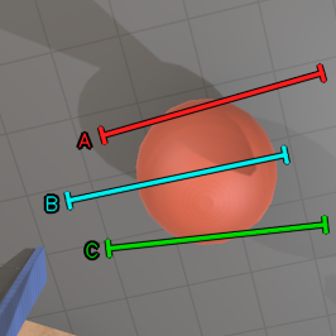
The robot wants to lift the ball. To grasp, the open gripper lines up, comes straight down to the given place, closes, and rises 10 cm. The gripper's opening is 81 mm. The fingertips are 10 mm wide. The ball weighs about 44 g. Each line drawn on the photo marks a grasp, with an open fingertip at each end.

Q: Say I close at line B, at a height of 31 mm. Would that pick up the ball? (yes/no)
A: yes
